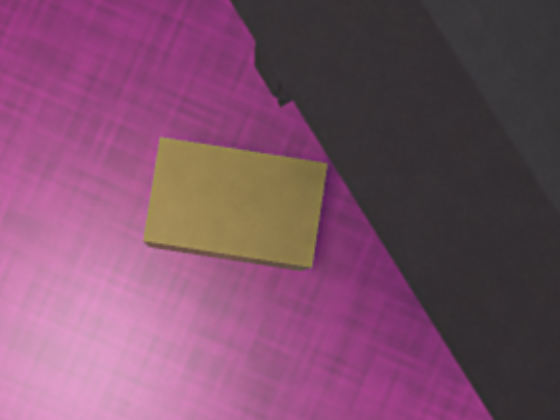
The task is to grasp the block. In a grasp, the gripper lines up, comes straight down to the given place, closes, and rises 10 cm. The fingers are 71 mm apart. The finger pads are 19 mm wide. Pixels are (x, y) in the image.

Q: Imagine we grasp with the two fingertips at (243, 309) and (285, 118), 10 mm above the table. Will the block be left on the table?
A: No.
